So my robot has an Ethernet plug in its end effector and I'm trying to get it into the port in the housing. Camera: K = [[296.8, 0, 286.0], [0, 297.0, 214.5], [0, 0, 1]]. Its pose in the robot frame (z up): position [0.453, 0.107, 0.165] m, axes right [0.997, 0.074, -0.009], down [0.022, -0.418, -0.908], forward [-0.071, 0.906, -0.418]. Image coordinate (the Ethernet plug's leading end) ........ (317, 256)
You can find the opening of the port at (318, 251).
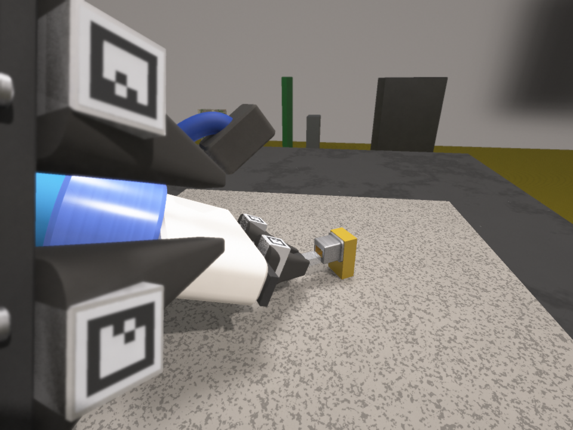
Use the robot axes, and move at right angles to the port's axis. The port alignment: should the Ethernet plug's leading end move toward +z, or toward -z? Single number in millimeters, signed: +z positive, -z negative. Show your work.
Move toward the bottom of the picture ≈ -4.3 mm, along [0.28, -0.52, -0.81]
Move further from the camera ≈ -1.6 mm, along [-0.38, 0.71, -0.59]
z: -4.3 × -0.81 + -1.6 × -0.59 = 4.4 mm
Final answer: 4.4
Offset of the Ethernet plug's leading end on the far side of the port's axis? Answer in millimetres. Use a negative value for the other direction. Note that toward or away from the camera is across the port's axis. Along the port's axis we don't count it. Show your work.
Tip at (317, 256), port at (318, 251)
Gap along the axis ≈ 1.7 mm
Pushed straight in, it lands at (319, 256)
Its miss has a component of 0.8 px further from the camera
Scale that way ≈ 0.5 px/mm
Offset = 0.8 / 0.5 = 1.6 mm
Final answer: 1.6
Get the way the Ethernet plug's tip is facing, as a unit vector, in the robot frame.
[0.88, 0.47, 0.00]
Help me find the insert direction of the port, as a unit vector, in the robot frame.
[0.88, 0.47, 0.00]
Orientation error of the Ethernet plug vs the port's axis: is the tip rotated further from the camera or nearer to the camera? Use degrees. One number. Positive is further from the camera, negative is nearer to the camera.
0
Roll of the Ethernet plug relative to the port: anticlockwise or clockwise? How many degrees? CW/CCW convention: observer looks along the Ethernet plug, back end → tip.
Hard to tell from this view: somewhere between 23° clockwise and 12° anticlockwise. I'd look again from closer, or from another side.
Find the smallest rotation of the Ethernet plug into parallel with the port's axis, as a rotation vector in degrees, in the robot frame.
[0, 0, 0]
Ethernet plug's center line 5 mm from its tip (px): (312, 258)
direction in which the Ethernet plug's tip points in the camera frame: [0.91, -0.18, 0.37]
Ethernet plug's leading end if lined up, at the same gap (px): (317, 251)
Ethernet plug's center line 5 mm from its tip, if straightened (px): (312, 258)
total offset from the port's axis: 4.6 mm
